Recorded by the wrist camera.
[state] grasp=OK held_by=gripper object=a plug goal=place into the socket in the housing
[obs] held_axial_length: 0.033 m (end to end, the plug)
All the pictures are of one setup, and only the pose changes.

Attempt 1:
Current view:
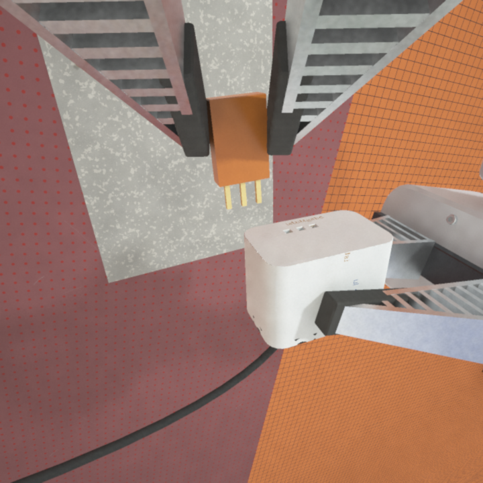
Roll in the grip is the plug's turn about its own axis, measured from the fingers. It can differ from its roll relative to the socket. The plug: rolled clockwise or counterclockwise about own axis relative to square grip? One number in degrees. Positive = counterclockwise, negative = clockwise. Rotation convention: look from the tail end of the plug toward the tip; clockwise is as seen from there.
18

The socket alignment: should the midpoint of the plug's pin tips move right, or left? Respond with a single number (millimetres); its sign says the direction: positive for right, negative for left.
19.2

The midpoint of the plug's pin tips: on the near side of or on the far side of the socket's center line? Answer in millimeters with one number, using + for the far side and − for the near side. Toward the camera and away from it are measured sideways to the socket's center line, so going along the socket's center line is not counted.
-7.3

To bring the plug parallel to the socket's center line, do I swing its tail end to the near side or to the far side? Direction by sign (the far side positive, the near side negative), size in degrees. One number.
0

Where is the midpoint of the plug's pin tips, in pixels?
[244, 205]

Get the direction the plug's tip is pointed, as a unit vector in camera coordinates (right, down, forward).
[0.08, 0.88, 0.47]

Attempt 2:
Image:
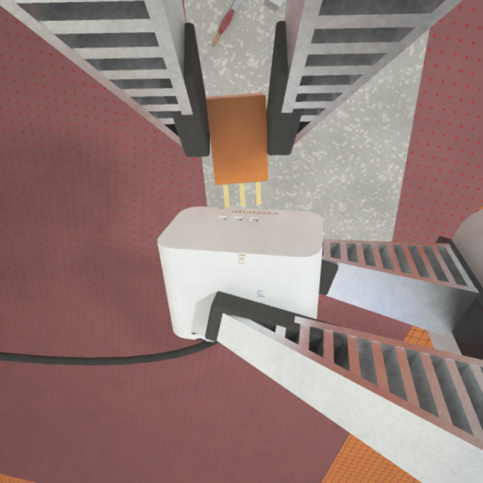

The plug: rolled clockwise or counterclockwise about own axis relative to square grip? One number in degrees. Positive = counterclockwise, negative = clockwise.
3

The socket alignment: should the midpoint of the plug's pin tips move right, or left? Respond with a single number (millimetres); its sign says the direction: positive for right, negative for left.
-1.7

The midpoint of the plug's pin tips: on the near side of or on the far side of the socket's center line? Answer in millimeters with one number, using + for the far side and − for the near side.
6.3

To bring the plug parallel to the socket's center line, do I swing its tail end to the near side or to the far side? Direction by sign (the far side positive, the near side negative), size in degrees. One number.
0

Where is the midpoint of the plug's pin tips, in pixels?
[243, 205]

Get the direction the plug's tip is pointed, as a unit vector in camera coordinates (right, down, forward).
[0.07, 0.87, 0.49]

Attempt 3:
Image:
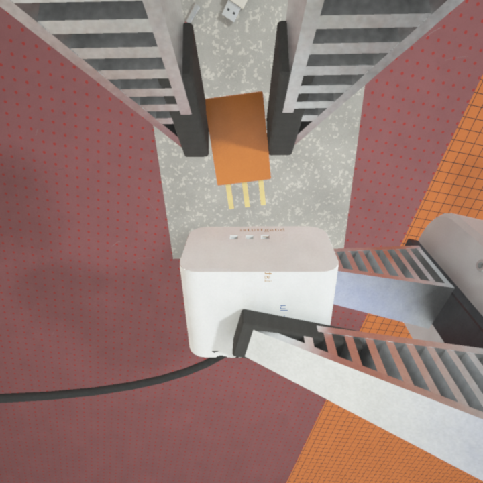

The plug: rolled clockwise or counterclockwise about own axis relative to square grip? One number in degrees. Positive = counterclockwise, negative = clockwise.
0

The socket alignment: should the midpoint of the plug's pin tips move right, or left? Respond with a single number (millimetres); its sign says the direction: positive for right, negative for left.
0.6

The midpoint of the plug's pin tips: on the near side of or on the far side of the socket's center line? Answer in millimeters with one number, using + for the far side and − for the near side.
2.3

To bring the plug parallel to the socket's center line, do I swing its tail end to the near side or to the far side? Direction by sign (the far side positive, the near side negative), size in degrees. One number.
-5

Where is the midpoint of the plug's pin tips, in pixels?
[247, 206]

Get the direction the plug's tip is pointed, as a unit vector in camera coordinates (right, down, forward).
[0.13, 0.91, 0.40]

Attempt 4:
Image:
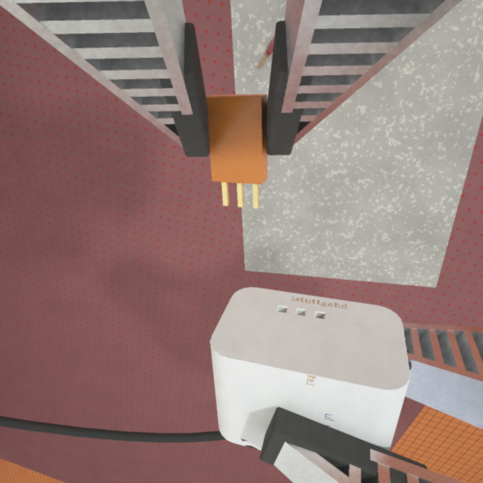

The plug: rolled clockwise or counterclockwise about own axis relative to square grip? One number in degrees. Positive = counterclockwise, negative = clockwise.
-19

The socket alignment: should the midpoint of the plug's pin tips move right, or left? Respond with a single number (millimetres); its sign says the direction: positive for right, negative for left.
17.6

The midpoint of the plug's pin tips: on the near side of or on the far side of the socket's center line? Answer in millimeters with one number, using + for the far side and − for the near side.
29.2

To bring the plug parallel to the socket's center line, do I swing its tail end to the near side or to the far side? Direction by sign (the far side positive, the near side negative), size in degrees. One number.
-3

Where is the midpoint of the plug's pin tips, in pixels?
[241, 206]

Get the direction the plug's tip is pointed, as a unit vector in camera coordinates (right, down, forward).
[0.04, 0.90, 0.44]

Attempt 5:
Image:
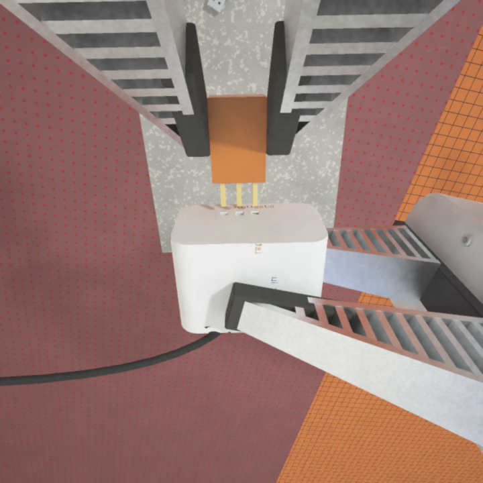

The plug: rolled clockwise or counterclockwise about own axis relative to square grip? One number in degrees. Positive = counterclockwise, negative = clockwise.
0

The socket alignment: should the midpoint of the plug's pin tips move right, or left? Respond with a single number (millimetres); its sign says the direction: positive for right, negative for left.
0.0

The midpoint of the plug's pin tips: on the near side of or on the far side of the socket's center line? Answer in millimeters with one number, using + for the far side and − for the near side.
0.0

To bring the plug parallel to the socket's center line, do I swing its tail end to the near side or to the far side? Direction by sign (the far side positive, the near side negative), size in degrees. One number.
0

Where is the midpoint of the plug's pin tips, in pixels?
[239, 205]

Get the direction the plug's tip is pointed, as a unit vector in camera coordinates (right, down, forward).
[0.02, 0.87, 0.48]
